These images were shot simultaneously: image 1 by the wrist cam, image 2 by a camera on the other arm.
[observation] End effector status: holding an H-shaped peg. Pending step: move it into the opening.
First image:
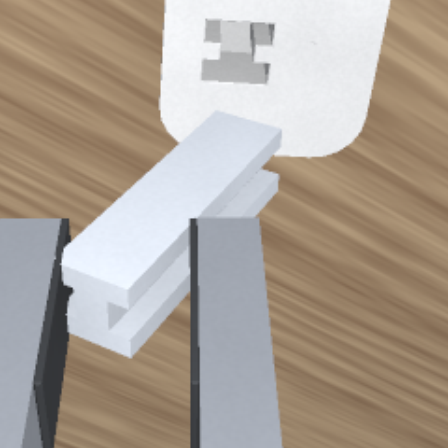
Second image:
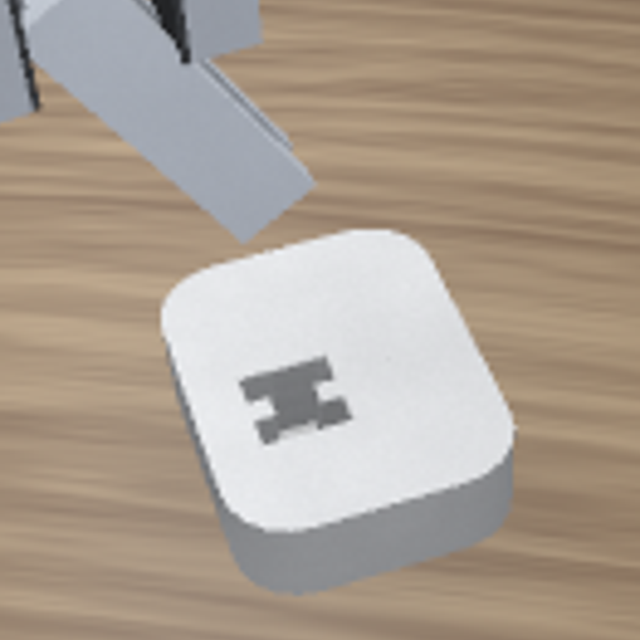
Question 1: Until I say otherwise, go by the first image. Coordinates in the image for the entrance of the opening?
(237, 53)
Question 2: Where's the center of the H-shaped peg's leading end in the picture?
(247, 150)
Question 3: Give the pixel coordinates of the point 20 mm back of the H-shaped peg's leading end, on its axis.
(181, 217)
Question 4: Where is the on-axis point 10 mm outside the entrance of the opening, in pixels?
(239, 79)
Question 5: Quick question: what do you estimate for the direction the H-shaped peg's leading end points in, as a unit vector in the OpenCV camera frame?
[0.48, -0.52, 0.70]
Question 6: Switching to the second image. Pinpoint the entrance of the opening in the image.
(295, 399)
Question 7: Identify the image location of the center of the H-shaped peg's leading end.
(264, 187)
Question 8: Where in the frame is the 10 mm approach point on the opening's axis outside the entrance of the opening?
(288, 347)
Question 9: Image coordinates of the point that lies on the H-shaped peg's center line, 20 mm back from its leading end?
(165, 95)
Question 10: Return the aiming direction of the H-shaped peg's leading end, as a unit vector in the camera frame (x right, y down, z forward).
[0.45, 0.30, 0.84]
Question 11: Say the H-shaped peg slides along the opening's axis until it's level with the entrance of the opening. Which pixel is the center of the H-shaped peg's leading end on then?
(289, 389)
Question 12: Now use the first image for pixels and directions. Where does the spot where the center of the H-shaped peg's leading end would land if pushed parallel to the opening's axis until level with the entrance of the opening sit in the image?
(237, 43)
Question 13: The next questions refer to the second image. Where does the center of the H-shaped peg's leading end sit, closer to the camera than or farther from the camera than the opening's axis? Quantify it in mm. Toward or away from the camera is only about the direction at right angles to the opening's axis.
2 mm farther
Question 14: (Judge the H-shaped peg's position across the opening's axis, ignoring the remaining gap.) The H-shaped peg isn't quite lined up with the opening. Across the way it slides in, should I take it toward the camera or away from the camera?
toward
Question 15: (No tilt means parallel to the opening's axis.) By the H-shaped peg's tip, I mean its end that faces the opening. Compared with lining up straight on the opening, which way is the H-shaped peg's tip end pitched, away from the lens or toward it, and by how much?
Away from the lens, 7.6°
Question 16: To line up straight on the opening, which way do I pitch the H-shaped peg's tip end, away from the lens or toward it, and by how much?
Toward the lens, 7.6°
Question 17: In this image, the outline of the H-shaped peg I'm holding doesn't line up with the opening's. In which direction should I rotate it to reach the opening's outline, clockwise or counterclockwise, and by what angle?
Clockwise, 4.0°.
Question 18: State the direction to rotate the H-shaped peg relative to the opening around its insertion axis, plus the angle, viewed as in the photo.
clockwise, 4.0°
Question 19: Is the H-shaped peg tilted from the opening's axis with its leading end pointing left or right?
right
